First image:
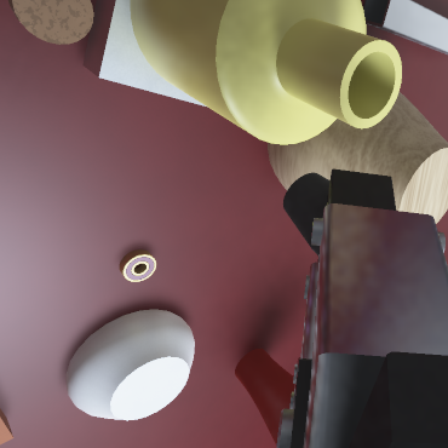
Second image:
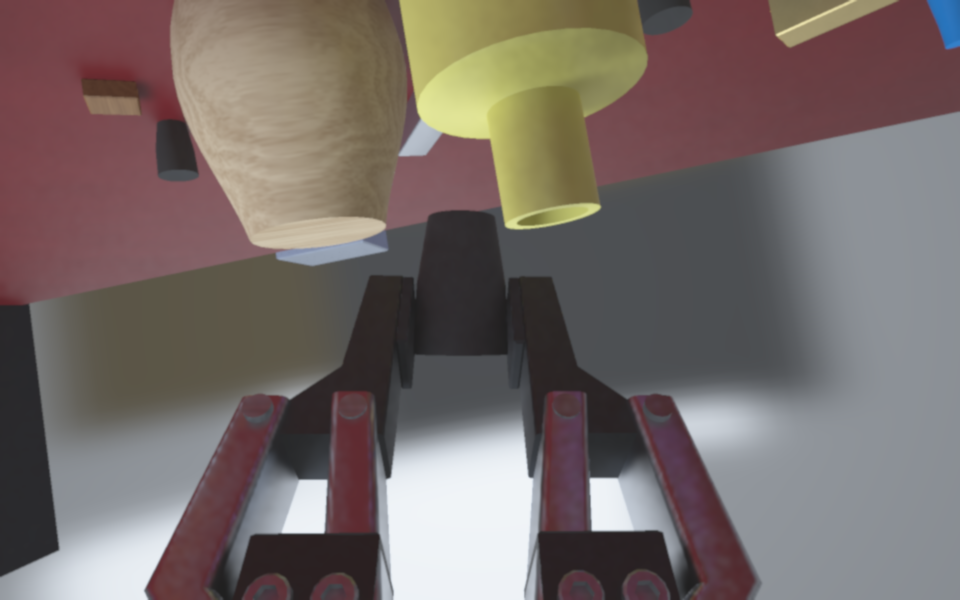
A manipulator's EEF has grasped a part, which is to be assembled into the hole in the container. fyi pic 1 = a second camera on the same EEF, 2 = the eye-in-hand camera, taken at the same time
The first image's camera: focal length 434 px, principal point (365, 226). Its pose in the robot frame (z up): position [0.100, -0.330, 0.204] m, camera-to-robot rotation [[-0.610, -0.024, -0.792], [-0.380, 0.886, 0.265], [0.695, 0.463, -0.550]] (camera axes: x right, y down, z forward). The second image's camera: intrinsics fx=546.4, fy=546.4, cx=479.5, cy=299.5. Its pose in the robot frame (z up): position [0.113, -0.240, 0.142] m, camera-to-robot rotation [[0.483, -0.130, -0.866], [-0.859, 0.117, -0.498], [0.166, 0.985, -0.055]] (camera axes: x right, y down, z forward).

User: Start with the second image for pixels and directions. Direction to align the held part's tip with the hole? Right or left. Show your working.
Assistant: Tip at (461, 217), hole at (552, 217)
Gap along the axis ≈ 2.2 mm
Pushed straight in, it lands at (459, 207)
Its miss has a component of 88.4 px left
Scale that way ≈ 4.1 px/mm
Offset = 88.4 / 4.1 = 21.6 mm
So: Right
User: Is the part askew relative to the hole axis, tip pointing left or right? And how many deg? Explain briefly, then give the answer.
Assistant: Tip at (461, 217)
20 mm back along its center line: (461, 309)
If it were straight, that would be at (476, 308)
The difference has a component of 15.5 px left
At about 4.62 px/mm, that's 15.5 / 4.62 = 3.4 mm
Its back end leans asin(3.4 / 20) = 10° that way, so its tip points right
So: 10° right
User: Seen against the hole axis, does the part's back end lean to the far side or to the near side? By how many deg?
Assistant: 2° to the near side
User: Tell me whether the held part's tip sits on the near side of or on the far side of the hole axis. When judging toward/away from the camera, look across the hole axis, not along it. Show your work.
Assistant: The second image: tip at (461, 217), hole at (552, 217)
The first image: tip at (303, 194), hole at (372, 86)
Let g be the gap along the axis, d the offset away from the second image's camera, and s the offset to the right in the second image
s ≈ -21.5 mm
In the second image it looks -3.7 mm out along the axis: 0.98 g + 0.18 d + 0.01 s = -3.7
In the first image it looks 35.0 mm across the axis (down is positive): -0.54 d - 0.84 s = 35.0
Solving: g = 2.2 mm, d = -31.4 mm
So: Near side
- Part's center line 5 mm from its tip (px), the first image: (314, 203)
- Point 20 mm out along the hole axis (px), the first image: (424, 107)
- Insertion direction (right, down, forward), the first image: [-0.70, -0.46, 0.55]
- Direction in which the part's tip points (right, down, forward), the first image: [-0.67, -0.59, 0.44]
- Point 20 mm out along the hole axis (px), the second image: (565, 289)
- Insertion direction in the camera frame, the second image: [-0.17, -0.98, 0.05]
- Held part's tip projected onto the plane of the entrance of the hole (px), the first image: (299, 190)
